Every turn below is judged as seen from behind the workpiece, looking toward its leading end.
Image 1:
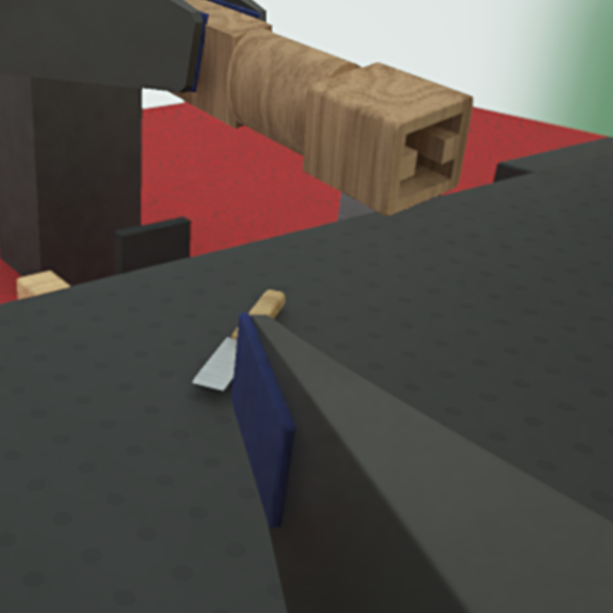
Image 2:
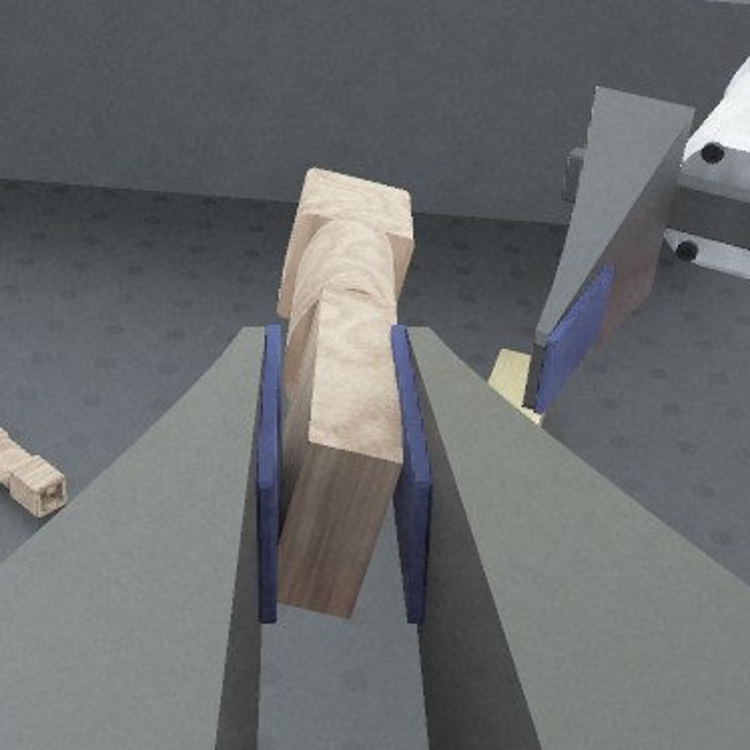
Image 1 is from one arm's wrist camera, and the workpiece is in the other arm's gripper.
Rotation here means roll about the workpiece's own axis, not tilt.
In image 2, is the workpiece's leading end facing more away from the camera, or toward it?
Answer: away
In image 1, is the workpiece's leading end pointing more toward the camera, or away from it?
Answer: toward
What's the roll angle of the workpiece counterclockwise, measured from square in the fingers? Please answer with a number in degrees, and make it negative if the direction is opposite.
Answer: -14
